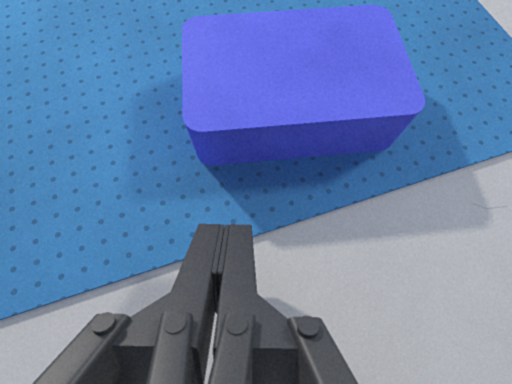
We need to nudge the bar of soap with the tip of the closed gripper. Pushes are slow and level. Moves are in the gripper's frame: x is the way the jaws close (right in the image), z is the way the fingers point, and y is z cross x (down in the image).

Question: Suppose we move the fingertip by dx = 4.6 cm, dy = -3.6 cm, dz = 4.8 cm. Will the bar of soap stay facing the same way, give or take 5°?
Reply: No.

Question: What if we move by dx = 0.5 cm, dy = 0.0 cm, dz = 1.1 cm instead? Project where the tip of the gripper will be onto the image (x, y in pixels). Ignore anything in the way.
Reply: [241, 225]
